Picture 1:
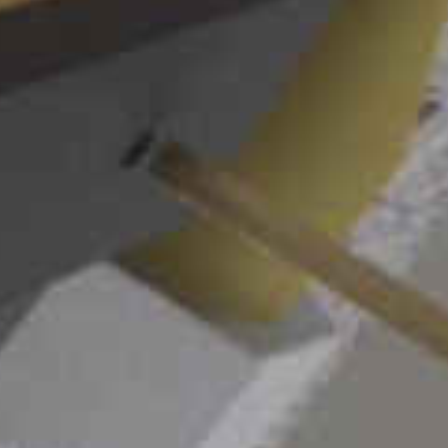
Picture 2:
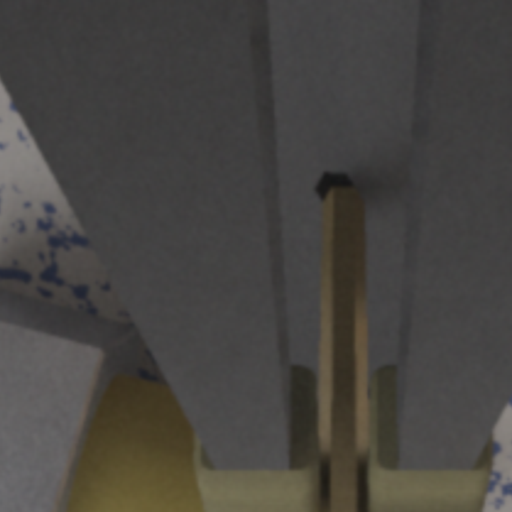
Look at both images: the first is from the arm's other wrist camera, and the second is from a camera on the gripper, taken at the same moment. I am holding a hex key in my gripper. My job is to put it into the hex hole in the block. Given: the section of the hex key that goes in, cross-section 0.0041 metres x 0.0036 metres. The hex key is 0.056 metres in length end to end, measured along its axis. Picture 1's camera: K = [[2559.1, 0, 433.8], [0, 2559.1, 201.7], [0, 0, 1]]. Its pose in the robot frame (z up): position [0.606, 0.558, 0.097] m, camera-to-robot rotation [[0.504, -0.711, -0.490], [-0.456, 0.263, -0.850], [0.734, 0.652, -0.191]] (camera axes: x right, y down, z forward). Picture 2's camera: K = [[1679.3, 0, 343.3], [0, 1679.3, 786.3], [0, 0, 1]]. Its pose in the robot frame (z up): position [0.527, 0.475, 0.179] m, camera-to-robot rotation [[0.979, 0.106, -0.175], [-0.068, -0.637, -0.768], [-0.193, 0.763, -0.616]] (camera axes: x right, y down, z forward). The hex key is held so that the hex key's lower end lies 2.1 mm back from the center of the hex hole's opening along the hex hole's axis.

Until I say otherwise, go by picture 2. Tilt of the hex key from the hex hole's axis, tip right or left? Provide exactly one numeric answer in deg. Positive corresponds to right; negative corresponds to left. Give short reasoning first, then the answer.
Tip at [343, 202]
30 mm back along its center line: [343, 397]
If it were straight, that would be at [275, 396]
The difference has a component of 64.3 px right
At about 11.88 px/mm, that's 64.3 / 11.88 = 5.4 mm
Its back end leans asin(5.4 / 30) = 10° that way, so its tip points left
So: -10
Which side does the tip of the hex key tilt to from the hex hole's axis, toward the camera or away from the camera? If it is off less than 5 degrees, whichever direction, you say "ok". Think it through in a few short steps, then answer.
If it were straight, the hex key would be seen about 34° from end-on
It's seen about 31° from end-on
Its back end leans 34 - 31 = 3° toward the camera, so its tip points away from the camera
So: ok
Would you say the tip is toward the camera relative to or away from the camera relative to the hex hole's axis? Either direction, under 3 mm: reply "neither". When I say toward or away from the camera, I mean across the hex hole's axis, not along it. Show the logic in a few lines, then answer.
Picture 2: tip at [343, 202], hex hole at [336, 190]
Picture 1: tip at [161, 158], hex hole at [137, 151]
Let g be the gap along the axis, d the offset away from picture 2's camera, and s the offset to the right in picture 2
s ≈ 1.0 mm
In picture 2 it looks 0.7 mm out along the axis: 0.55 g + 0.84 d = 0.7
In picture 1 it looks 1.8 mm out along the axis: 0.96 g + 0.28 d - 0.06 s = 1.8
Solving: g = 2.1 mm, d = -0.5 mm
So: neither
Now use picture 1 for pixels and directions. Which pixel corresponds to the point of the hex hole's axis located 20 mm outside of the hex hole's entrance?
[310, 309]
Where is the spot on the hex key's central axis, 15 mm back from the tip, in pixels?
[306, 249]
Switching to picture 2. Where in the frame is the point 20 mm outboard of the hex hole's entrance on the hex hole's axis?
[292, 312]
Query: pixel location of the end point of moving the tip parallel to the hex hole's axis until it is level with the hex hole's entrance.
[347, 190]
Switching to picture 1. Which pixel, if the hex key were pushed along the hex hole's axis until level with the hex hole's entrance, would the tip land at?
[143, 141]
